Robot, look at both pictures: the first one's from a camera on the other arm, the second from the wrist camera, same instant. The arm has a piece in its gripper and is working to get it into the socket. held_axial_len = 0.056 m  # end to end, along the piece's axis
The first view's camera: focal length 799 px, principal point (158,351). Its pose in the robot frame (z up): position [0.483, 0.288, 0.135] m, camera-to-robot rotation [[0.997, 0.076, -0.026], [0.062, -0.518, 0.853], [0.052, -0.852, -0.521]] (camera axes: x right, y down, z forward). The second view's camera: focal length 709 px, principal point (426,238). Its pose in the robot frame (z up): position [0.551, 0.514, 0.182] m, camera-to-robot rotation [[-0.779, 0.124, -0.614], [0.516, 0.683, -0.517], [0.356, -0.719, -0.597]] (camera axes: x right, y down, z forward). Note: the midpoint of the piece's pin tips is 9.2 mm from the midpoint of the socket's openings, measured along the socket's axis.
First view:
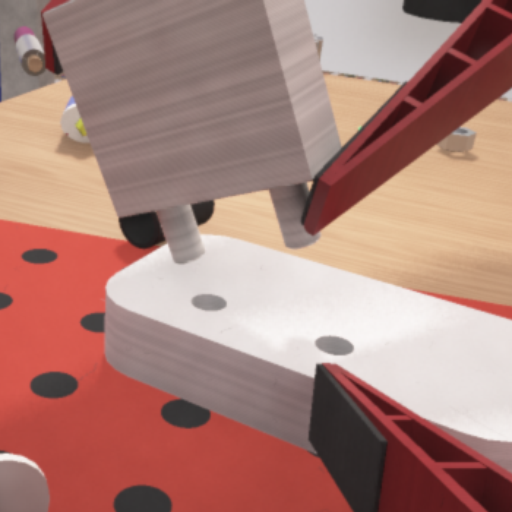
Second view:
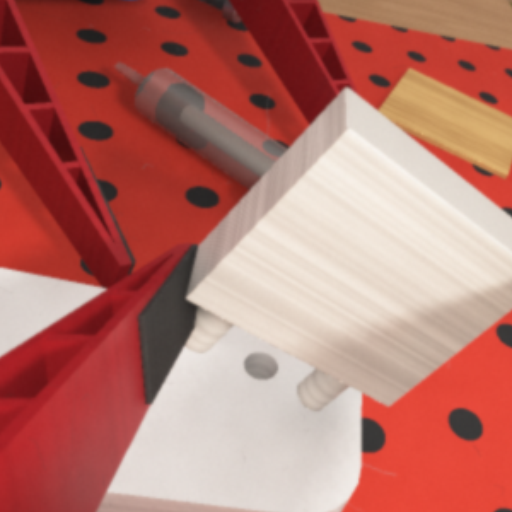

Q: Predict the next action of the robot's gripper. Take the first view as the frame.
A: Tilt the piece's tail end 23 degrees right and 5 degrees to the near side, pivoting on its leading end. Shift the piece 6.9 mm right and 12.6 mm to the near side. Then guide it straight in.

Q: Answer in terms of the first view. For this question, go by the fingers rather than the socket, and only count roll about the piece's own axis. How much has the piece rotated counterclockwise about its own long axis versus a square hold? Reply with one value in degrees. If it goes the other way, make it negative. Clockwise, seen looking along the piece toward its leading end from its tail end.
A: 4
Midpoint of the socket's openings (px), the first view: (269,323)
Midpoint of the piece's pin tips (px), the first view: (244,251)
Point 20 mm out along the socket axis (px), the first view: (282,229)
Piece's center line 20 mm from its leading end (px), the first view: (214,158)
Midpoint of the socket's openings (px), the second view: (195,353)
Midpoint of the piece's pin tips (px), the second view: (253,369)
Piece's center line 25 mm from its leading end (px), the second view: (334,295)
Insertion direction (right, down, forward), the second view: [-0.36, 0.72, 0.60]
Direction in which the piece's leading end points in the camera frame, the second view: [-0.69, 0.62, 0.37]
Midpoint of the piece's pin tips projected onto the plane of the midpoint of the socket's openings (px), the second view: (244,396)
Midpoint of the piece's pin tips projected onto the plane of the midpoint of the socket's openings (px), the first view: (239,290)
